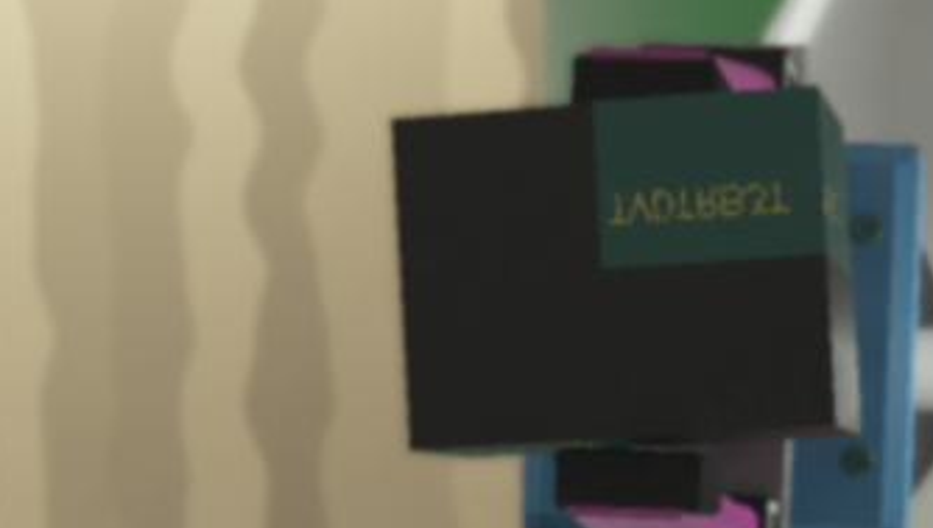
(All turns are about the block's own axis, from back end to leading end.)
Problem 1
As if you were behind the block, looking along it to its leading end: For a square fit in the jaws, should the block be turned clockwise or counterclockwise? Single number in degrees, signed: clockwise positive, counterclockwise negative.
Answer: -6
